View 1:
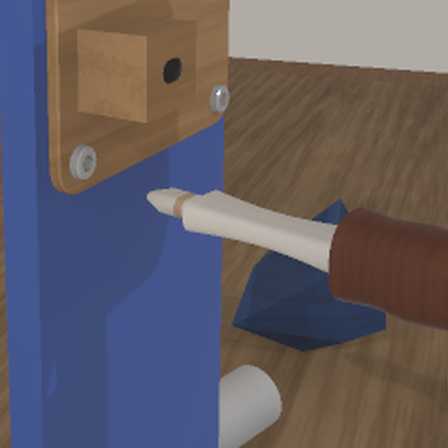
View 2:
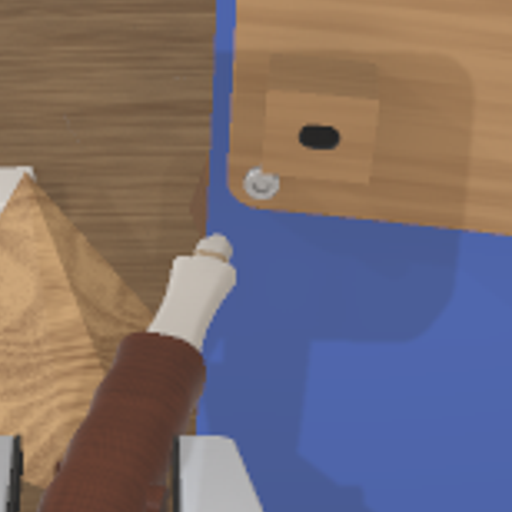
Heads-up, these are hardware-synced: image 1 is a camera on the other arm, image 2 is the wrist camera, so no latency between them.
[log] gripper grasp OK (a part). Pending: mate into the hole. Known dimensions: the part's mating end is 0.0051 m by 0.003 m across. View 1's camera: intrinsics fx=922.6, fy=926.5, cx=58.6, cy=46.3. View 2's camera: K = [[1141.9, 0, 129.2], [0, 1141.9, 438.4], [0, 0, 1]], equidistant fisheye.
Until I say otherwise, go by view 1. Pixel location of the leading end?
x=151, y=195

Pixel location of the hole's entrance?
x=172, y=70

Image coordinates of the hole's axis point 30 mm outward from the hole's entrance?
x=361, y=95

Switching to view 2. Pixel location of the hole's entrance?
x=319, y=137

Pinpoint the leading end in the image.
x=219, y=238

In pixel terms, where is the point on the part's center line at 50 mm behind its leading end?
x=117, y=464

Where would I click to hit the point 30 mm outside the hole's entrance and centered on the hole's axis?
x=317, y=253

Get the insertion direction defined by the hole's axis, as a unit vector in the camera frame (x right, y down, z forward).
[0.14, -0.67, 0.72]

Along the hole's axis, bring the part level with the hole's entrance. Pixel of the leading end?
x=221, y=224

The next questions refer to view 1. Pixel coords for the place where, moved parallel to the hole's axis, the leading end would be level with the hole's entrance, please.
x=129, y=190

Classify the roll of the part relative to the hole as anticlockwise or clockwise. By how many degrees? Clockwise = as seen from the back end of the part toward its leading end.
0 deg

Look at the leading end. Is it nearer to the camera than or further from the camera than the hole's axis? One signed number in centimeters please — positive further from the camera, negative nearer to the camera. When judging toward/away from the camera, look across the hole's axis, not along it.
-0.71

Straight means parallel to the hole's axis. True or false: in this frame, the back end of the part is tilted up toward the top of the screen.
False

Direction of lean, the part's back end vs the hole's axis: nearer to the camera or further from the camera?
Nearer

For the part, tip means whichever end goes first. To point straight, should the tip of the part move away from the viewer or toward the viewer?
toward
